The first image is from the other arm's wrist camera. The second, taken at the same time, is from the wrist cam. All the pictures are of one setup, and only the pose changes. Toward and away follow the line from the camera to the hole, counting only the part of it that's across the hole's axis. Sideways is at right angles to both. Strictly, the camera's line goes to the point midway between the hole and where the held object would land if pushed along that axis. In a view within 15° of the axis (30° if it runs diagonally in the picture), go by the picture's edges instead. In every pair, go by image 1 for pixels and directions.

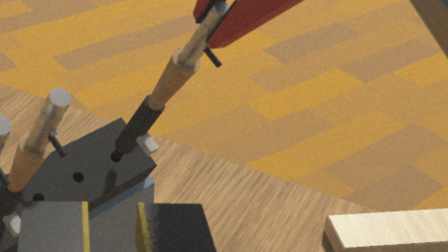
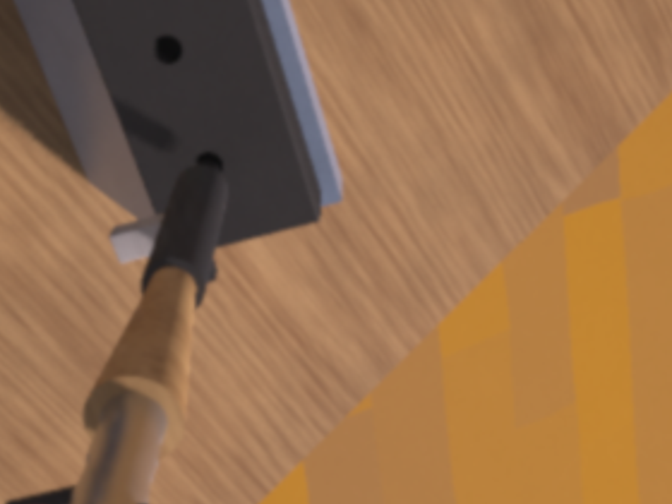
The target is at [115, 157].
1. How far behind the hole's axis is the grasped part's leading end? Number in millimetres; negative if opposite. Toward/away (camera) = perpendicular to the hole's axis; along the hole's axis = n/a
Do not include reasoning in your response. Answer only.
0.0
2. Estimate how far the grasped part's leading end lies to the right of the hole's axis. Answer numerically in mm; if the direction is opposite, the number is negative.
0.0
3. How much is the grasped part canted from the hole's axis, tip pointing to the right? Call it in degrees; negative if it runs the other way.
0.0
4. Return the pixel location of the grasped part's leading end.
[118, 153]
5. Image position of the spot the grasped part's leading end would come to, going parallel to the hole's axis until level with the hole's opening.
[115, 157]
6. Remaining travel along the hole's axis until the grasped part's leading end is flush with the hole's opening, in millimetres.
2.8 mm

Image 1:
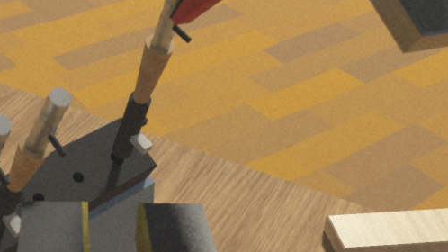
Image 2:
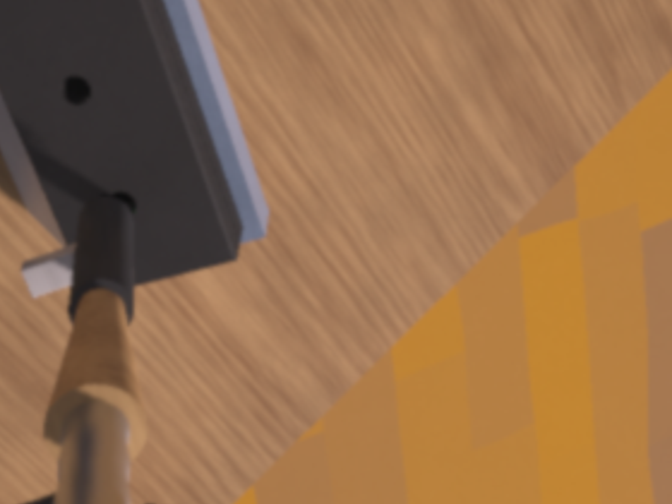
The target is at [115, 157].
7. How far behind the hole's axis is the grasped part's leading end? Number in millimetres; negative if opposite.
-1.4
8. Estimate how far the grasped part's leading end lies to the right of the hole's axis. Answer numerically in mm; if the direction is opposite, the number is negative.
+1.7
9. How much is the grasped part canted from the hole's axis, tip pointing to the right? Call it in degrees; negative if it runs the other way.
+10.7
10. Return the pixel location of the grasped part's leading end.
[117, 161]
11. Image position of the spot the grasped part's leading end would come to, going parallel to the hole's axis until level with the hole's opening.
[117, 162]
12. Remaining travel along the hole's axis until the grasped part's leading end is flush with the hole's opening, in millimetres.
0.5 mm

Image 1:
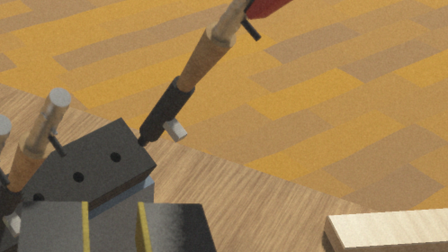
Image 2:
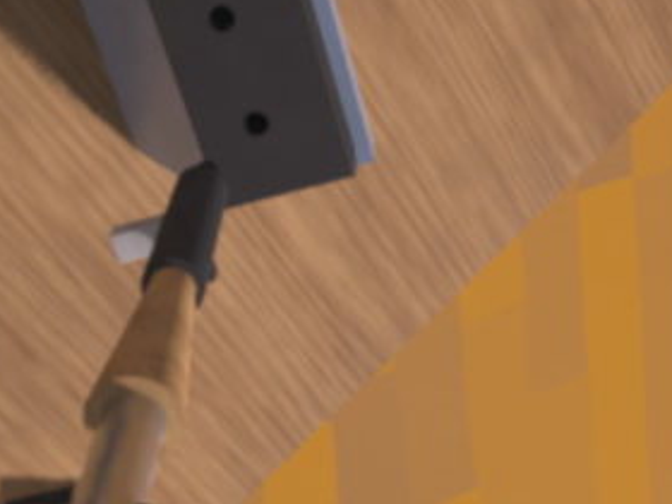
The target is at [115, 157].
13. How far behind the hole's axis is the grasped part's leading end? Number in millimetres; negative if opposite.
-3.2
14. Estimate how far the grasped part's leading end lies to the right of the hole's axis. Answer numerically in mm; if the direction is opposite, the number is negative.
+4.4
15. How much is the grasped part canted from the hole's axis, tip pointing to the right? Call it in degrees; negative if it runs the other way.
+0.8
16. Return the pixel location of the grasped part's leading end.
[142, 142]
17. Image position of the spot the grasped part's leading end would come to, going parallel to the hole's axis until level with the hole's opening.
[120, 170]
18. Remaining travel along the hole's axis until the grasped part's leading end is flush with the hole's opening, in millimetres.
21.2 mm

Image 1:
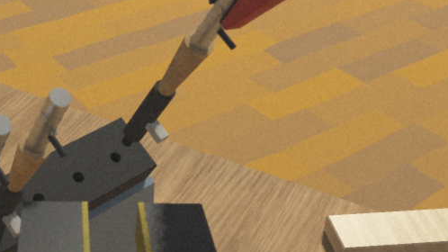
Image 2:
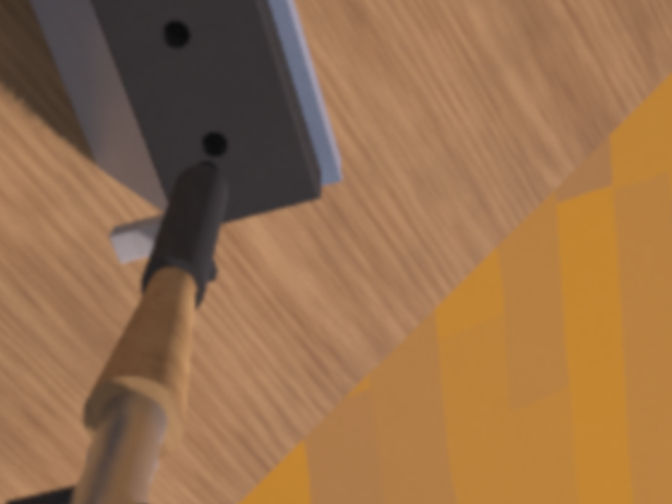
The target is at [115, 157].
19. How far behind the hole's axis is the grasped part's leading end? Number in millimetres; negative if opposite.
0.0
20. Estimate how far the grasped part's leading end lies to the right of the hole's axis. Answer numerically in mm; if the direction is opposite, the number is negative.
0.0
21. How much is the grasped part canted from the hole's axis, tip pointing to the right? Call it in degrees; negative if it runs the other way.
0.0
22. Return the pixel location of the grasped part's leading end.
[126, 142]
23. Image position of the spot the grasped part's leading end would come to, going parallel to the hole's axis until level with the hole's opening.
[115, 157]
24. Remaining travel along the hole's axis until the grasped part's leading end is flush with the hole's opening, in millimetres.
11.5 mm

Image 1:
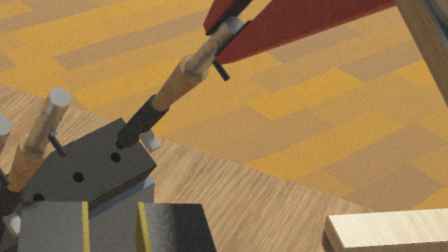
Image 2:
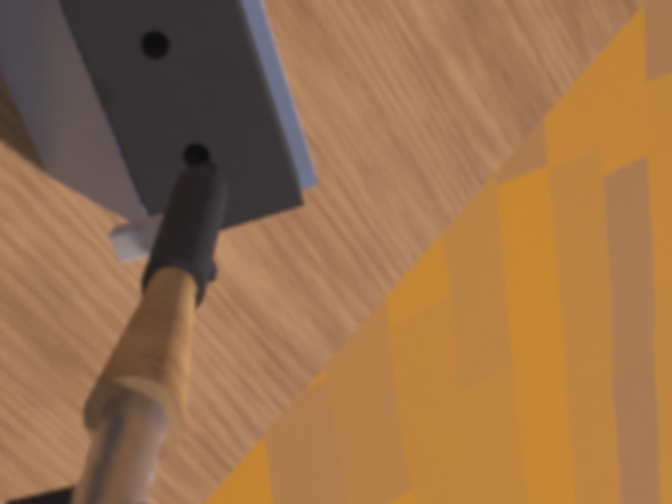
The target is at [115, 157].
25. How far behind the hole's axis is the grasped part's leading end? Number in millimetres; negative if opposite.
+0.7
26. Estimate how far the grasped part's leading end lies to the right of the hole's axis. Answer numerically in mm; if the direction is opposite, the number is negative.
-1.4
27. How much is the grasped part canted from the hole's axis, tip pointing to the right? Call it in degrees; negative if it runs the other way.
-4.4
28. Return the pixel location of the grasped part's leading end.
[120, 144]
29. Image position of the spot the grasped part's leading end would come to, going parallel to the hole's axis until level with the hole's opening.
[113, 153]
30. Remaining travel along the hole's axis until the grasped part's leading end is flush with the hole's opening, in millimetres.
7.1 mm

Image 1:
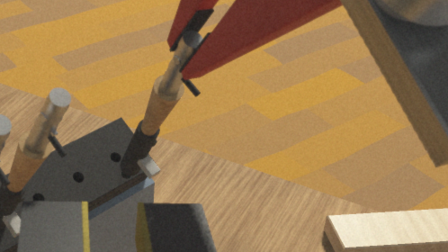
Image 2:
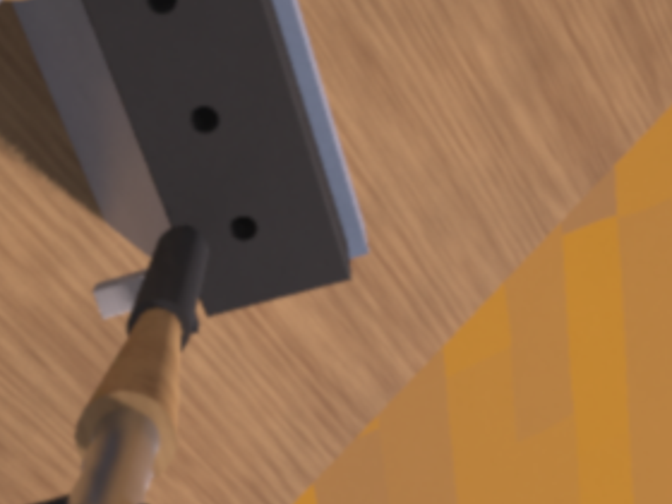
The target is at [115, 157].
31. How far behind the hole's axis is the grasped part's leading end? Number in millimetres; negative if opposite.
-4.7
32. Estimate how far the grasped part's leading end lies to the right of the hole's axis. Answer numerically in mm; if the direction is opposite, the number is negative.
+6.9
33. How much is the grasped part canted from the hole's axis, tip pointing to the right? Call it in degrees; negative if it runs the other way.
+5.8
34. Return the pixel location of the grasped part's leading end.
[126, 174]
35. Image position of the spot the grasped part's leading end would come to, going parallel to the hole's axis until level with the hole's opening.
[124, 176]
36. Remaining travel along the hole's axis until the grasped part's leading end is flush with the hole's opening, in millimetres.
2.1 mm
